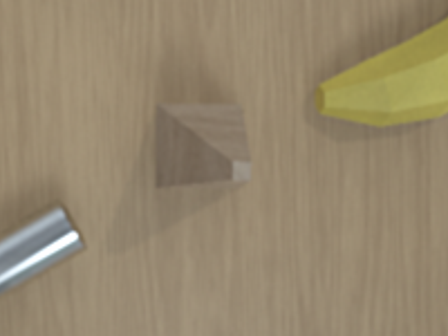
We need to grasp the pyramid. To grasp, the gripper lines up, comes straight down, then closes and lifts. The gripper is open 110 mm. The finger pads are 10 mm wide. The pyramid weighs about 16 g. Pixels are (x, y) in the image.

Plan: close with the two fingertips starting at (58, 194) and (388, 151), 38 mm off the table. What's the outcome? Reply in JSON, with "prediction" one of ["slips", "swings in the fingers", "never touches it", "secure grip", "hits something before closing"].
{"prediction": "secure grip"}
